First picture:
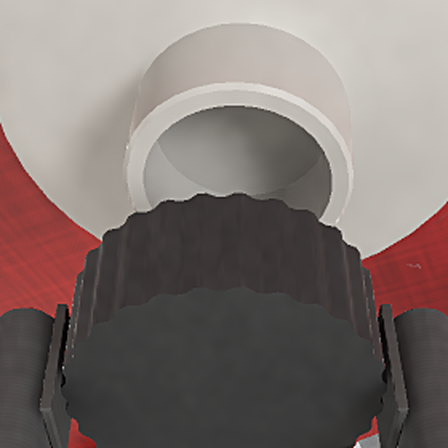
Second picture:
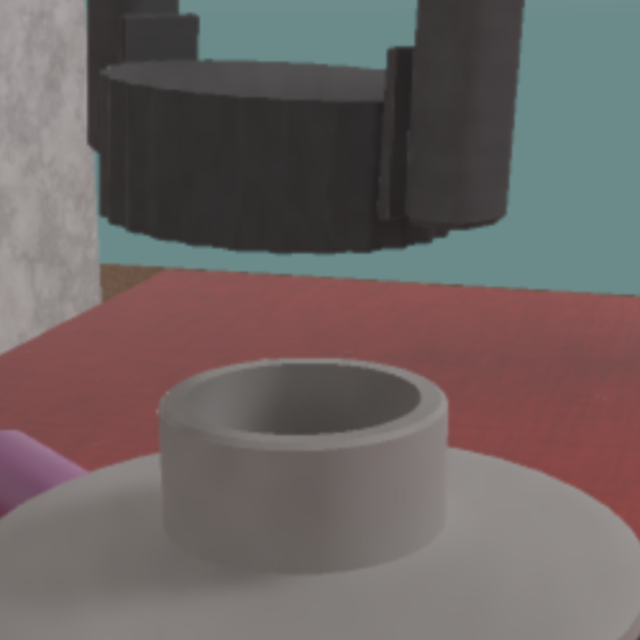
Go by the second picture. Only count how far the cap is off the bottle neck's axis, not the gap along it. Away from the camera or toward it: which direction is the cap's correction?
Away from the camera.

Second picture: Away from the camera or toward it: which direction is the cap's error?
Toward the camera.

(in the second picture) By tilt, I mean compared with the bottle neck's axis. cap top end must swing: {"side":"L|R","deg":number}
{"side":"L","deg":3.3}

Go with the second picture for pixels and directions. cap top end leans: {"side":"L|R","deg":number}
{"side":"R","deg":3.3}

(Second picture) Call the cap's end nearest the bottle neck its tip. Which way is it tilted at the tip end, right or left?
left

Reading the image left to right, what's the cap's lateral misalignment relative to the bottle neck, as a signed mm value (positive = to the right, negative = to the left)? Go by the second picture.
-2.5 mm
